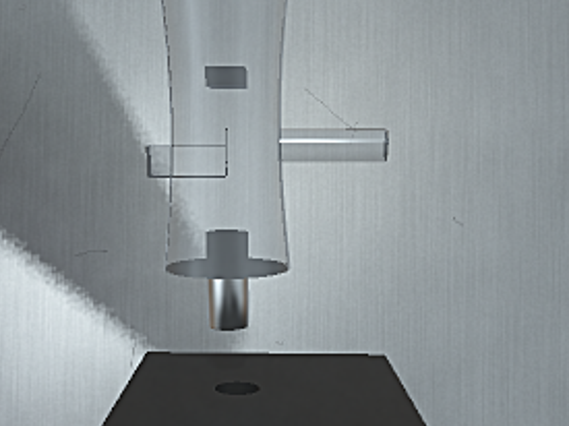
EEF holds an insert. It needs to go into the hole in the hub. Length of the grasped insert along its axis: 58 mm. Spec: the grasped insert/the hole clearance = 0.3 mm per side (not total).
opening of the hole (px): (237, 388)
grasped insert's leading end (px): (228, 325)
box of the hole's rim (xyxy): [214, 382, 259, 394]
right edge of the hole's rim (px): (260, 388)
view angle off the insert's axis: 75.9°
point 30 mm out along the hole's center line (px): (237, 33)
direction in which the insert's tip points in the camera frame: [0.00, 0.96, 0.29]
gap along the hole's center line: 0.6 cm
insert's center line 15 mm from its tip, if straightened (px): (227, 149)
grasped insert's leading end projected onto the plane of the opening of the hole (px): (228, 390)
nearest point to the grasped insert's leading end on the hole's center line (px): (237, 324)
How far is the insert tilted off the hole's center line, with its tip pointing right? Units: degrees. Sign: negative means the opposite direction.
0.6
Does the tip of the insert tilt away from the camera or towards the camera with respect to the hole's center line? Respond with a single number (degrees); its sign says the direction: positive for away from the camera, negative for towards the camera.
2.1
